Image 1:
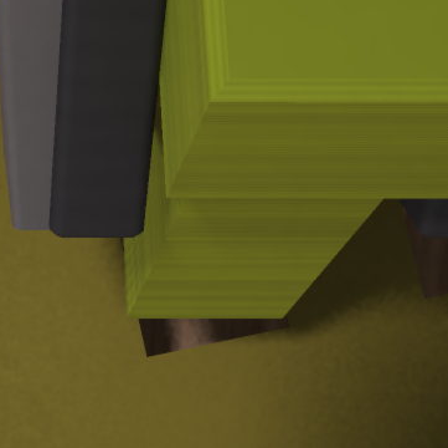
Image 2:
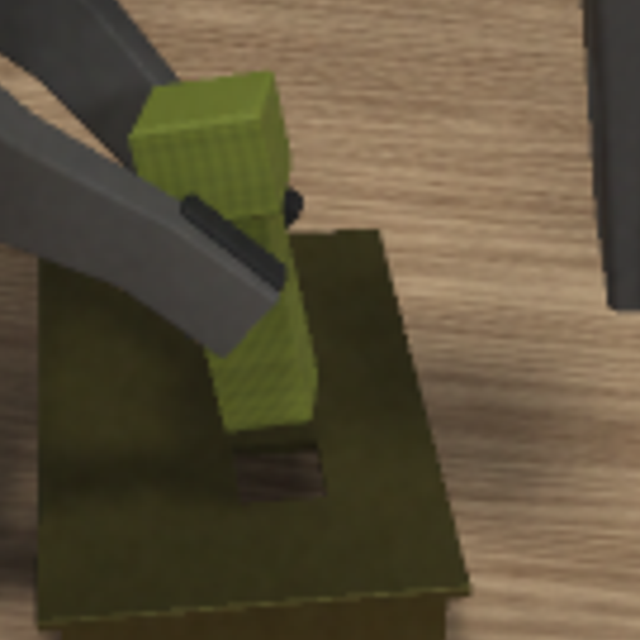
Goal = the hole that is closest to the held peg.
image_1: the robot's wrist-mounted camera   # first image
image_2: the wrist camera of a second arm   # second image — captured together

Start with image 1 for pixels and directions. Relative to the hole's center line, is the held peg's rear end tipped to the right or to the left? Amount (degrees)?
9° right
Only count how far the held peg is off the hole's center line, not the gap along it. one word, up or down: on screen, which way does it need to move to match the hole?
down
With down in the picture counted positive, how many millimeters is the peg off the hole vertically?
-1 mm
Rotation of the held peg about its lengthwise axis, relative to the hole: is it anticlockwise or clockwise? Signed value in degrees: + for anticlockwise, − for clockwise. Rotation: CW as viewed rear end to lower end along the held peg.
-11
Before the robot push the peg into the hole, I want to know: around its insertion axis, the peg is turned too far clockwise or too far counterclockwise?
Too far clockwise
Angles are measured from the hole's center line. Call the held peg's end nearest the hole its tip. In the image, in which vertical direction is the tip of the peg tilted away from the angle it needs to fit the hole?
Down
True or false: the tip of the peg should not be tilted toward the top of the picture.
False
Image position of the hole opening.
(201, 272)
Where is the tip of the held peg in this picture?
(198, 247)
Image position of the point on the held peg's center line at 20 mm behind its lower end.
(244, 167)
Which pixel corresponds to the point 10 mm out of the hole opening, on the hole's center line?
(205, 262)
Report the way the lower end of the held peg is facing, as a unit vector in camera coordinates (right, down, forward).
[0.01, 0.31, 0.95]
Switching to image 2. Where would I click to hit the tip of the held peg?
(273, 406)
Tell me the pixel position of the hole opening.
(279, 471)
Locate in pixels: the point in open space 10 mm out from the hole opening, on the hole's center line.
(279, 427)
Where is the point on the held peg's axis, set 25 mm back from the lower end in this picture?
(242, 274)
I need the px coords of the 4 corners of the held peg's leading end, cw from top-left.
(240, 392), (315, 382), (308, 421), (230, 431)
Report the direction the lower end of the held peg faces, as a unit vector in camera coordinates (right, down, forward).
[0.16, 0.87, 0.47]
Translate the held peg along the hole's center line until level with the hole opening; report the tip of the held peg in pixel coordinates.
(273, 474)
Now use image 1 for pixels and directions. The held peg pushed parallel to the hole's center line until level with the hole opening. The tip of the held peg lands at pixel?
(193, 264)
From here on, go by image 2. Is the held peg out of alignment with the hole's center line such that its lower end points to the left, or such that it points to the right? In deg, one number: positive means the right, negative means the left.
+11
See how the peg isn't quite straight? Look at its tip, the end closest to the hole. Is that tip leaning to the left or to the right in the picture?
Right
